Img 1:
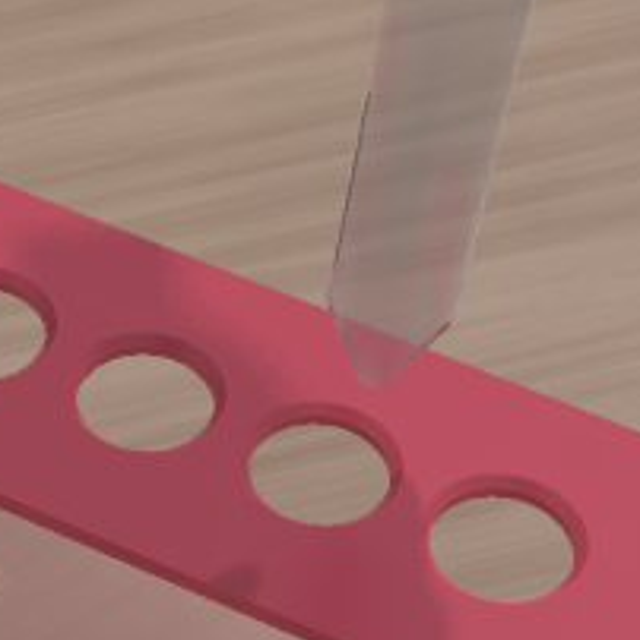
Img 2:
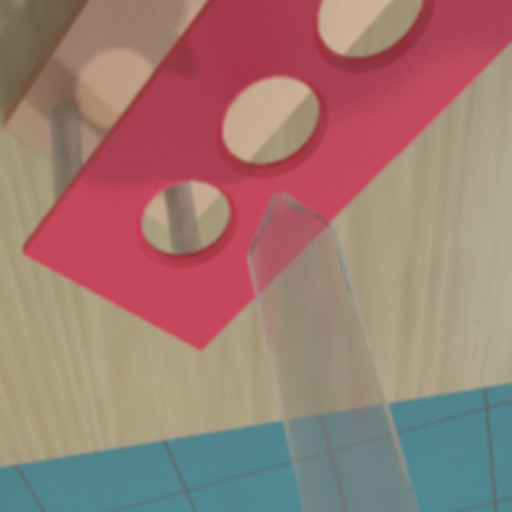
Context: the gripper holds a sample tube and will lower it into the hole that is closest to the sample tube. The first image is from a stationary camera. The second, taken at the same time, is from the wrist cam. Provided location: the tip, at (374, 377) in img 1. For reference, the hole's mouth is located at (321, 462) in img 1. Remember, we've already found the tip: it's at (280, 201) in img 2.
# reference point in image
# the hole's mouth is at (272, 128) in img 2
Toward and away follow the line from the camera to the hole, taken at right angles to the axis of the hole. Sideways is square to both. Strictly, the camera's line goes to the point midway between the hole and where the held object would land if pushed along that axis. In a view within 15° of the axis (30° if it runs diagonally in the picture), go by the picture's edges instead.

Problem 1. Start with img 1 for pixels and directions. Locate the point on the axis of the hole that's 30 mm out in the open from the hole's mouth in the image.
(360, 236)
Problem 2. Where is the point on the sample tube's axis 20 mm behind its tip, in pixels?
(409, 216)
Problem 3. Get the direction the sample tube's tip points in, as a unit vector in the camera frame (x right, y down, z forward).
[0.02, 0.60, 0.80]
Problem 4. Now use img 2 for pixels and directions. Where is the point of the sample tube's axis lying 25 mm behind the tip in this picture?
(313, 329)
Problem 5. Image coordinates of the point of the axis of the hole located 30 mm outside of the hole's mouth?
(307, 266)
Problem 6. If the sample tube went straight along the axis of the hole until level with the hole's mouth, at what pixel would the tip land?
(267, 152)
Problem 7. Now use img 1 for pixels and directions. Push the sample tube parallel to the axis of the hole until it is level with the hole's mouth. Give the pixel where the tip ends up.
(358, 460)
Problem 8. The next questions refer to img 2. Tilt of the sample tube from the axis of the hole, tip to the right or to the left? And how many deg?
0 deg
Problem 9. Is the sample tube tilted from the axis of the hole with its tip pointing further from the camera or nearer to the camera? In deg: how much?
2 deg nearer
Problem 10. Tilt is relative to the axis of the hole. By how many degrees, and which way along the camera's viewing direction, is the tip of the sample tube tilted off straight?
2° toward the camera
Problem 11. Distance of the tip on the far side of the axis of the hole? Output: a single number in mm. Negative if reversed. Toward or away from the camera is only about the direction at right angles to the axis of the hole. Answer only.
3.2
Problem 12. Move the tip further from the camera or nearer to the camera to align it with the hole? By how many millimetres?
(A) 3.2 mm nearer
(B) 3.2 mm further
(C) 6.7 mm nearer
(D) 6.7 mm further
A
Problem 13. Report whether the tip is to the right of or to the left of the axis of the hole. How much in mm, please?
1.3 mm left
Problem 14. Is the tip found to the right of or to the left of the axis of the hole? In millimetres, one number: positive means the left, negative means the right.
1.3
